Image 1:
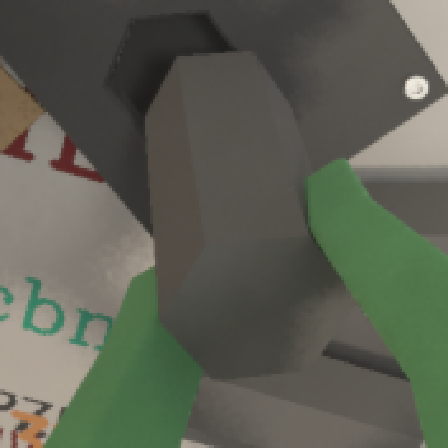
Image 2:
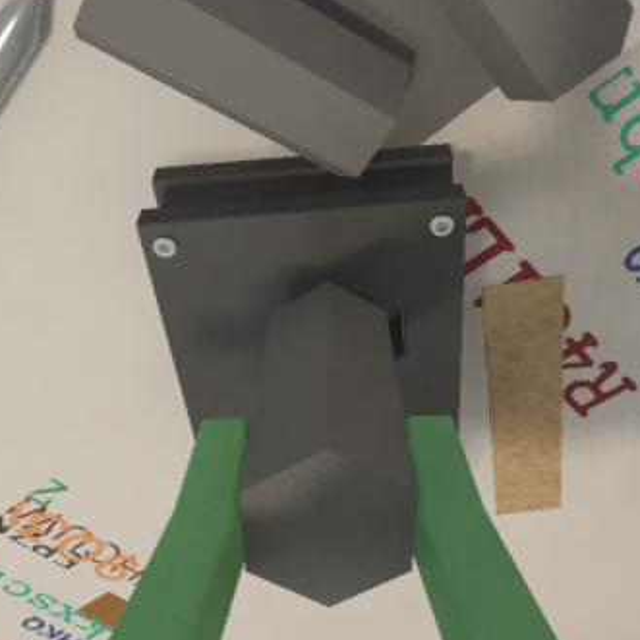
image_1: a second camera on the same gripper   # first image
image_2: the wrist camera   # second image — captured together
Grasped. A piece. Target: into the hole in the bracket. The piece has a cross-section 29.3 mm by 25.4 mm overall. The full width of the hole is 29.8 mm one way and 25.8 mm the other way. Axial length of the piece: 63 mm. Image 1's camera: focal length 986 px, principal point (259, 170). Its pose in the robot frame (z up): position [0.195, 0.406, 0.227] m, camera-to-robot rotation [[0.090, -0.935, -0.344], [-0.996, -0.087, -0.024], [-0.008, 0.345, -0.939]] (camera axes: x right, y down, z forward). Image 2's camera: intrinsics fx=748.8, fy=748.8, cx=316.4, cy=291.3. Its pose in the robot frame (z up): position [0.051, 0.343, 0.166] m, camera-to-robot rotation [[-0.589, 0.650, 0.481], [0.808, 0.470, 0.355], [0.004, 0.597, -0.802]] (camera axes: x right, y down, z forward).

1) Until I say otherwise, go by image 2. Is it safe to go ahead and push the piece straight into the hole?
No. Tilt the piece's tail end 14° away from the camera, pivoting on its tip. Turn it 4° counterclockwise, as seen from its tail end. Shift the piece 5.3 mm right and 8.2 mm away from the camera. Then slide it straight in.
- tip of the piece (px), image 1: (218, 111)
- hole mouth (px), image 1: (177, 78)
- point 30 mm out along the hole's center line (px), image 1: (162, 121)
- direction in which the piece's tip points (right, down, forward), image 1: [-0.13, -0.52, 0.85]
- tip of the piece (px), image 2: (329, 341)
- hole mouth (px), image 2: (351, 336)
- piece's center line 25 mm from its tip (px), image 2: (328, 400)
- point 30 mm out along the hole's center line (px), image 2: (357, 428)
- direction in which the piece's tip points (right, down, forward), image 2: [0.02, -0.39, 0.92]
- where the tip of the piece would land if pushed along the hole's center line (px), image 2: (328, 311)
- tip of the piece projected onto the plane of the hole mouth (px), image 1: (220, 96)

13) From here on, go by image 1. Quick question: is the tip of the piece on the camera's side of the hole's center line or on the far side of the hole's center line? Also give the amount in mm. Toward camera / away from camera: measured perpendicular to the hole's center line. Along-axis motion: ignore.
1.4 mm to the far side

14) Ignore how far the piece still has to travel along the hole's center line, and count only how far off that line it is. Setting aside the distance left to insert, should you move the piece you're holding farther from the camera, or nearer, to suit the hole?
Nearer
